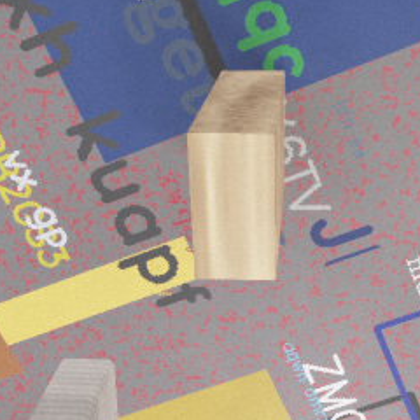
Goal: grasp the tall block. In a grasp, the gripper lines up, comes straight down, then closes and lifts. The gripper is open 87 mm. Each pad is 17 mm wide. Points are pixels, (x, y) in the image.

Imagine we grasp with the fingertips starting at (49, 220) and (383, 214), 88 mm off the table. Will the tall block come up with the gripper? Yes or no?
No
